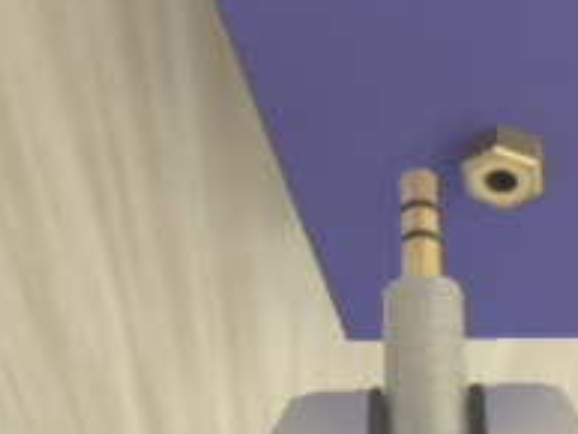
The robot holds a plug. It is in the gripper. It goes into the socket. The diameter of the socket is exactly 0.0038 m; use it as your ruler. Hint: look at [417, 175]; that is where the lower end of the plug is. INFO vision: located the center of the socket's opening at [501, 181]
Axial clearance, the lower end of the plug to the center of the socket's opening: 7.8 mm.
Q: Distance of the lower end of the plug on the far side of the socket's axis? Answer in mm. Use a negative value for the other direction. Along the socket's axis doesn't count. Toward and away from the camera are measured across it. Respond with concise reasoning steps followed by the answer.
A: Tip at [417, 175], socket at [501, 181]
Gap along the axis ≈ 7.8 mm
Pushed straight in, it lands at [426, 122]
Its miss has a component of 48.9 px toward the camera
Scale that way ≈ 6.75 px/mm
Offset = 48.9 / 6.75 = 7.2 mm
Final answer: -7.2

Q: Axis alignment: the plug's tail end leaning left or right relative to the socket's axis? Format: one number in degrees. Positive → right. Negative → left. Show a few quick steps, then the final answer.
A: Tip at [417, 175]
20 mm back along its center line: [424, 352]
If it were straight, that would be at [391, 337]
The difference has a component of 33.8 px right
At about 11.33 px/mm, that's 33.8 / 11.33 = 3.0 mm
Its tail end leans asin(3.0 / 20) = 9° that way, so its tip points left
Final answer: +9

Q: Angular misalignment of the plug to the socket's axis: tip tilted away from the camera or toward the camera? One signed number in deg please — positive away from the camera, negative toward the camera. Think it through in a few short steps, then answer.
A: If it were straight, the plug would be seen about 46° from end-on
It's seen about 52° from end-on
Its tail end leans 52 - 46 = 6° away from the camera, so its tip points toward the camera
Final answer: -6

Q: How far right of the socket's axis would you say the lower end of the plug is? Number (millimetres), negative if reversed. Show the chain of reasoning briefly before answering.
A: Tip at [417, 175], socket at [501, 181]
Gap along the axis ≈ 7.8 mm
Pushed straight in, it lands at [426, 122]
Its miss has a component of 81.6 px left
Scale that way ≈ 9.33 px/mm
Offset = 81.6 / 9.33 = 8.7 mm
Final answer: -8.7

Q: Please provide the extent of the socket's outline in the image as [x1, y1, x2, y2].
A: [484, 169, 518, 193]

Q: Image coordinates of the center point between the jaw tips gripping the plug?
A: [426, 400]

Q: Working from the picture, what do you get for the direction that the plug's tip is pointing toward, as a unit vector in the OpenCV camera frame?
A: [-0.05, -0.84, 0.54]
